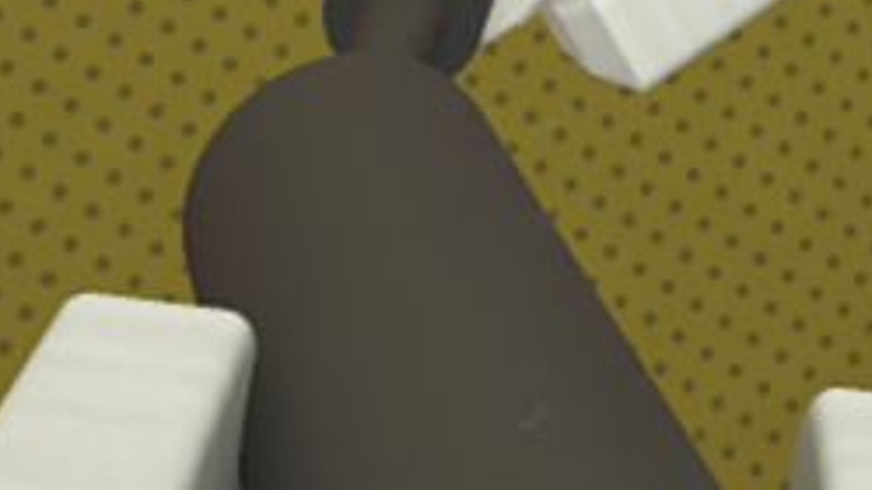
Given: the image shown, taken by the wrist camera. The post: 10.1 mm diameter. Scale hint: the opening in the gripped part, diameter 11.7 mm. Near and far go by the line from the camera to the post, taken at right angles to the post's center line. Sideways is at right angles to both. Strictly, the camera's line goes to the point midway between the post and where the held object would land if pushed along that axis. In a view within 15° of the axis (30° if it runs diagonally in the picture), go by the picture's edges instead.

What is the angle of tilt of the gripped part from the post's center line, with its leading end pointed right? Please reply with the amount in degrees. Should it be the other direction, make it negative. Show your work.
Leading end at (344, 203)
20 mm back along its center line: (456, 464)
If it were straight, that would be at (250, 457)
The difference has a component of 197.3 px right
At about 28.15 px/mm, that's 197.3 / 28.15 = 7.0 mm
Its tail end leans asin(7.0 / 20) = 20° that way, so its leading end points left
=> -20
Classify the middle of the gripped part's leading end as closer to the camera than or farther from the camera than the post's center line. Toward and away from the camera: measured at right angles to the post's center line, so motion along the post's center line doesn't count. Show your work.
Leading end at (344, 203), post at (374, 88)
Gap along the axis ≈ 7.5 mm
Pushed straight on, it lands at (369, 136)
Its miss has a component of 46.7 px farther from the camera
Scale that way ≈ 19.27 px/mm
Offset = 46.7 / 19.27 = 2.4 mm
=> Farther
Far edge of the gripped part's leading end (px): (292, 352)
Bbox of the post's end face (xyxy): [344, 58, 405, 117]
